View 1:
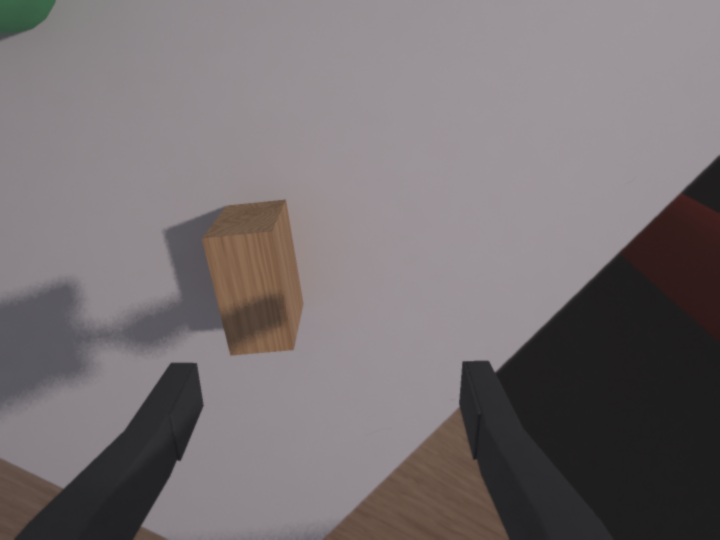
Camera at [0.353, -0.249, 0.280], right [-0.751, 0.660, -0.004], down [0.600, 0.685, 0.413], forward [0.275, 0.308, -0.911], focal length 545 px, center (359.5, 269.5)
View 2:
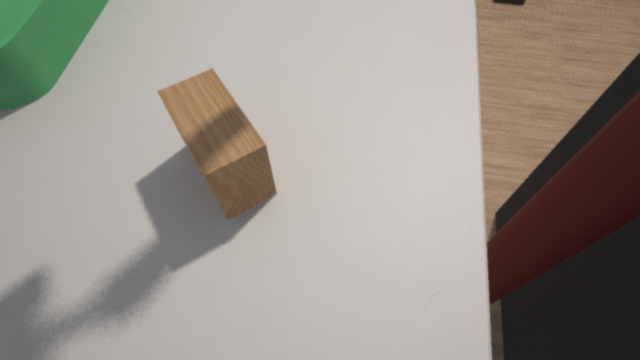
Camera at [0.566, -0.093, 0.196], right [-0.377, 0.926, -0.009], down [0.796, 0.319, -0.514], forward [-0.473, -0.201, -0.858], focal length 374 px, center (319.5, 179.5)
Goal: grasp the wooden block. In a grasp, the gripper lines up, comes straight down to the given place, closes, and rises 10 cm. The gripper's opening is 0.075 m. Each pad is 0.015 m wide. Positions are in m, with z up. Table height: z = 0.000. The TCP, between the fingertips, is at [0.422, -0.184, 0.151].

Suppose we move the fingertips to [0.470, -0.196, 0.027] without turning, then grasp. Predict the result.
It's held firmly, and lifts cleanly.

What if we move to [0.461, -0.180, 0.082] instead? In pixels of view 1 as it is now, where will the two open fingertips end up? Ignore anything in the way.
[190, 341] and [366, 340]

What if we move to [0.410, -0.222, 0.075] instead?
[199, 188] and [392, 186]

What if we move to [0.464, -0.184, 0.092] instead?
[170, 353] and [354, 352]

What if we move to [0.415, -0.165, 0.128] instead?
[273, 366] and [498, 365]

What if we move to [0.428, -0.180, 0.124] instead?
[218, 353] and [440, 352]

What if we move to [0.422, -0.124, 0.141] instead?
[340, 477] and [562, 476]

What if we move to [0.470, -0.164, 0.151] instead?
[146, 502] and [377, 501]
